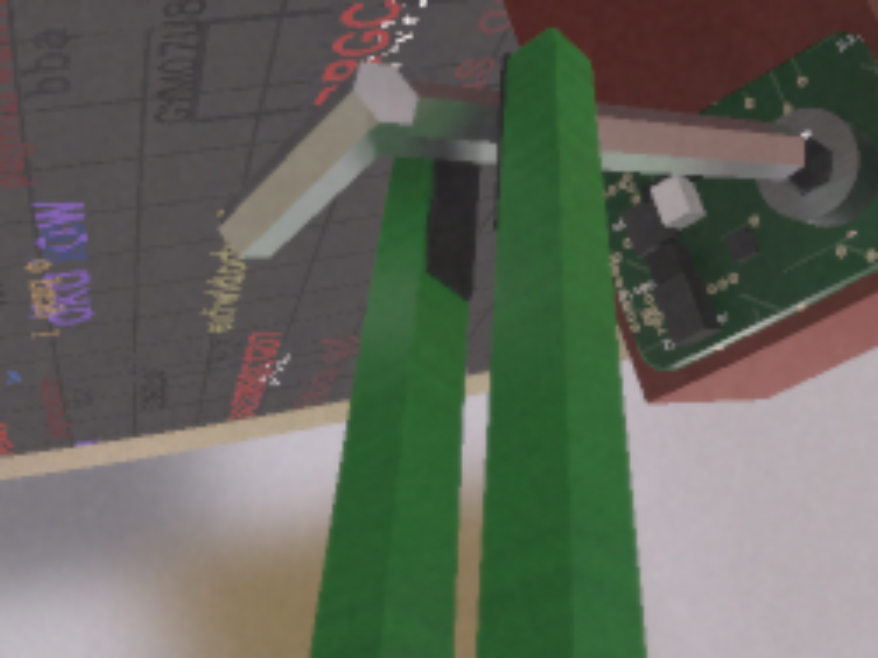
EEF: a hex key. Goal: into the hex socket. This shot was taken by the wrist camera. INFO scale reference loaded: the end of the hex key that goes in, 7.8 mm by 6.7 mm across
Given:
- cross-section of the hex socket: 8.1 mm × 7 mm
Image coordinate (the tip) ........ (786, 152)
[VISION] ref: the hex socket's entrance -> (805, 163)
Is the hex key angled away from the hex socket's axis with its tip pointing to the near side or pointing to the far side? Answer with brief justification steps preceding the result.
Tip at (786, 152)
50 mm back along its center line: (524, 129)
If it were straight, that would be at (603, 74)
The difference has a component of 58.6 px to the far side
At about 7.67 px/mm, that's 58.6 / 7.67 = 7.6 mm
Its back end leans asin(7.6 / 50) = 9° that way, so its tip points to the near side
So: Near side
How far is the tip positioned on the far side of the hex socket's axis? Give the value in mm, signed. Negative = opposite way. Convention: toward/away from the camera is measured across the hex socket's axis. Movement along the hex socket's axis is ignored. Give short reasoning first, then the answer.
Tip at (786, 152), hex socket at (805, 163)
Gap along the axis ≈ 6.3 mm
Pushed straight in, it lands at (802, 159)
Its miss has a component of 4.2 px to the far side
Scale that way ≈ 6.31 px/mm
Offset = 4.2 / 6.31 = 0.7 mm
So: 0.7
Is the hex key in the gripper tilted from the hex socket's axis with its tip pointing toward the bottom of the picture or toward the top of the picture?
Up
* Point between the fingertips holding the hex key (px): (492, 90)
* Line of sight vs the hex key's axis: 35°
